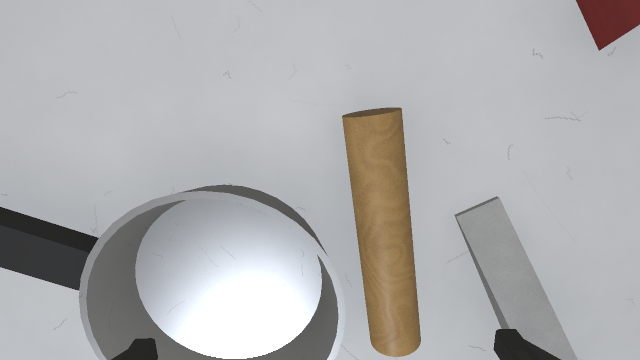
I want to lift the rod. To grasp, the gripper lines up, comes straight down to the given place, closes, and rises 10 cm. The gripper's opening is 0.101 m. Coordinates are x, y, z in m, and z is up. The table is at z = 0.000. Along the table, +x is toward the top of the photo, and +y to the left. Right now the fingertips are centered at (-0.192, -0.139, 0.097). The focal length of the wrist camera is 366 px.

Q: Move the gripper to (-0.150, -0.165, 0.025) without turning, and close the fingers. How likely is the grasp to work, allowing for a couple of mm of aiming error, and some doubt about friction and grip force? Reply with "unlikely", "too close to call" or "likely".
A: unlikely

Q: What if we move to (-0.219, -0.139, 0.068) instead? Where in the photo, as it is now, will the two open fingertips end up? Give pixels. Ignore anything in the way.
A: (196, 353) and (451, 347)

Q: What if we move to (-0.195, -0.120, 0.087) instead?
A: (115, 331) and (423, 323)
